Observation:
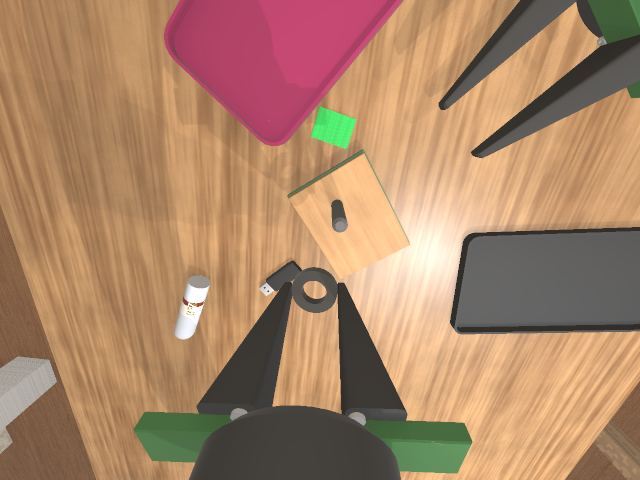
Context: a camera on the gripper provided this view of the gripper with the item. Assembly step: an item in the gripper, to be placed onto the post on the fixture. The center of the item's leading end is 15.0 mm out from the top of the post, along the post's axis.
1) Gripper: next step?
Swing the item's back end 7° right and 4° away from the camera, pivoting on its leading end. Move the item 15 mm right and 36 mm toward the camera. Then push it straight on.
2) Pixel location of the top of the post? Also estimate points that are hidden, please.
x=340, y=226
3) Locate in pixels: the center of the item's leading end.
x=315, y=287
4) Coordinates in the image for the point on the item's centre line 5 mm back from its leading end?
x=314, y=291
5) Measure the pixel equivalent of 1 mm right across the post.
1.6
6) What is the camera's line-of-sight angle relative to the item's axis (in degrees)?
29°
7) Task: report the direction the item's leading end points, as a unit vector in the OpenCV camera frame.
[0.15, -0.28, 0.95]
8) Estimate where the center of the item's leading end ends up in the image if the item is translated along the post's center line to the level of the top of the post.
x=316, y=276
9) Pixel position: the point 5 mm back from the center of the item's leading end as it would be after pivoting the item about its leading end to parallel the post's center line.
x=315, y=292
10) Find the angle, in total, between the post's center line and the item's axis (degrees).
8°
